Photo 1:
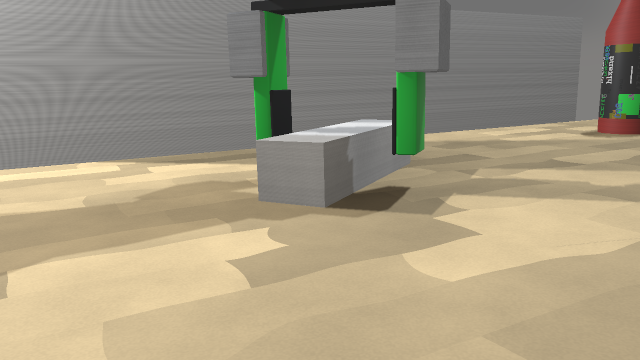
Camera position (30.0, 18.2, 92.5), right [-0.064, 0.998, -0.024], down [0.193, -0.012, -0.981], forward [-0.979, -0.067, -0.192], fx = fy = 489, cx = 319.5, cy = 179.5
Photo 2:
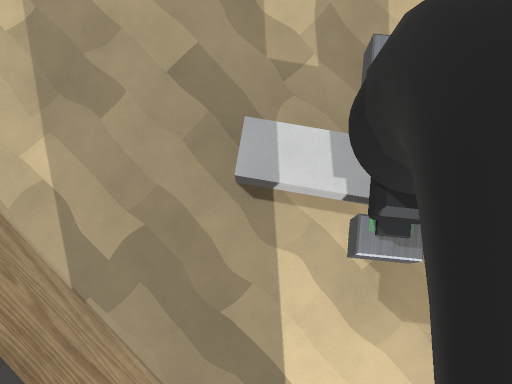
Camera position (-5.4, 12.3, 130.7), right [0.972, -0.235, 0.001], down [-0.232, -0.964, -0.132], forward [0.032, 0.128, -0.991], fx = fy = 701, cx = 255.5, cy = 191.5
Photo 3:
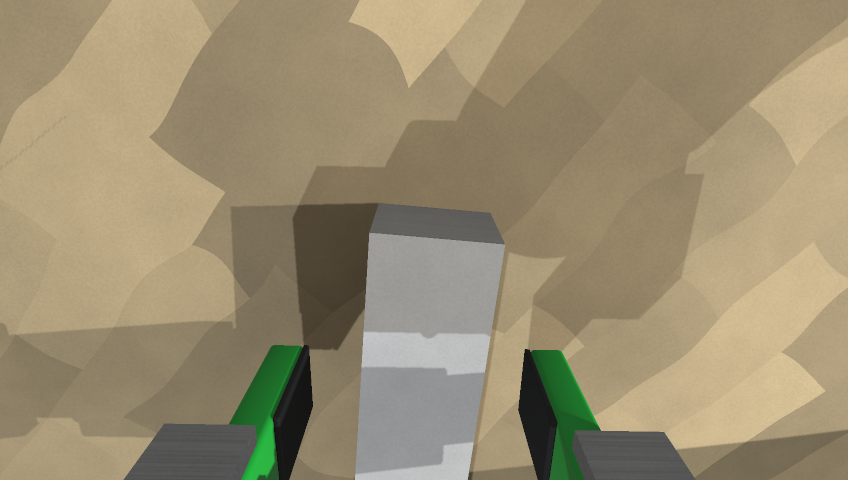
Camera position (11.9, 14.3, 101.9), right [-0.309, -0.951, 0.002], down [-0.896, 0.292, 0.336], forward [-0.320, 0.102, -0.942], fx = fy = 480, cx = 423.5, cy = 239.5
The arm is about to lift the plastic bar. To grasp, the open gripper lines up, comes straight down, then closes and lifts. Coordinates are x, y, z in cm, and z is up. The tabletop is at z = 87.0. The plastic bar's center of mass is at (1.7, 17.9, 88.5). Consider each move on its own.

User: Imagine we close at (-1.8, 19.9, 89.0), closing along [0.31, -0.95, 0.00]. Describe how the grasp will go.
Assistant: A finger hits the plastic bar on the way in.

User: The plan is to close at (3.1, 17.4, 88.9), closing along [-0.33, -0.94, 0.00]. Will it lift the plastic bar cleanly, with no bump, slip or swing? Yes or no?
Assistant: Yes

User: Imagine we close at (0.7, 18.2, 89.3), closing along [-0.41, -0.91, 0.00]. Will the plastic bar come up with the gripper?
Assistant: Yes.

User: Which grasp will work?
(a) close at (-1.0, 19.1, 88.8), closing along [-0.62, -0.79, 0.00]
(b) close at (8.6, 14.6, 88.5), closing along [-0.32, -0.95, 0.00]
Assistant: (a)

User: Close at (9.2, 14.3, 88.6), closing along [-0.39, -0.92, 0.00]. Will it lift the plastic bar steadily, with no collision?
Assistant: No

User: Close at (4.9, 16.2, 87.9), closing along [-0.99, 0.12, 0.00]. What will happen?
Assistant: A finger hits the plastic bar on the way in.
